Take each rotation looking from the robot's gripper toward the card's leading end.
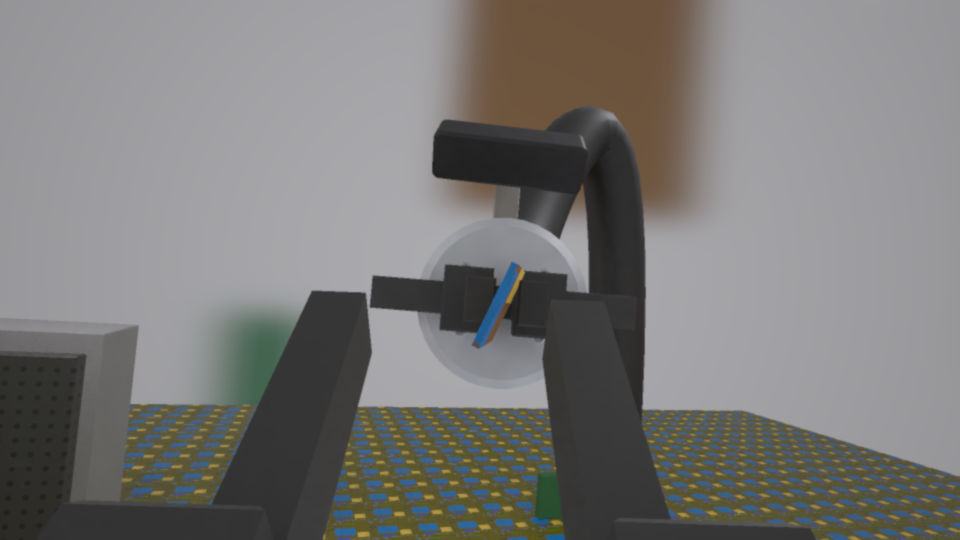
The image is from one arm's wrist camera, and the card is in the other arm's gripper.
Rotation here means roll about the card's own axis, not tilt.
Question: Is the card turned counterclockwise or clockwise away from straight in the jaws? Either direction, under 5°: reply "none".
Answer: counterclockwise
